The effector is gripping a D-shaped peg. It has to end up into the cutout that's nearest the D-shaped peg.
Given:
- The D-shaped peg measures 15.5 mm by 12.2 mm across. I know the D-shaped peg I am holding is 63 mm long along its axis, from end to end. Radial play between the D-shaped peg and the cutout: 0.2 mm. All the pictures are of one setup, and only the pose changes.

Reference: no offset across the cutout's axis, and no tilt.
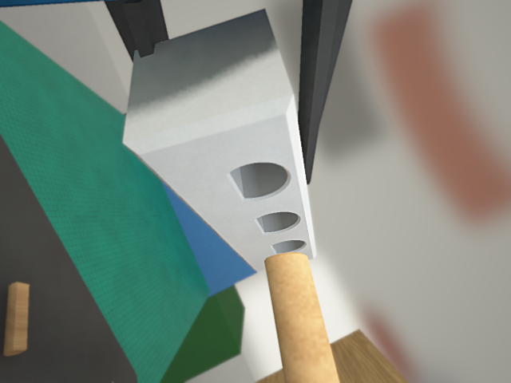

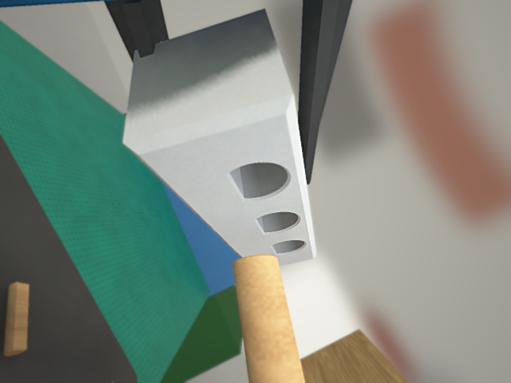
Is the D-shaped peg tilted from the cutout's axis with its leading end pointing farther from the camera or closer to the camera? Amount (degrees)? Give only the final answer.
closer, 1°
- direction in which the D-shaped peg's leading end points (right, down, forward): [-0.18, -0.84, 0.51]
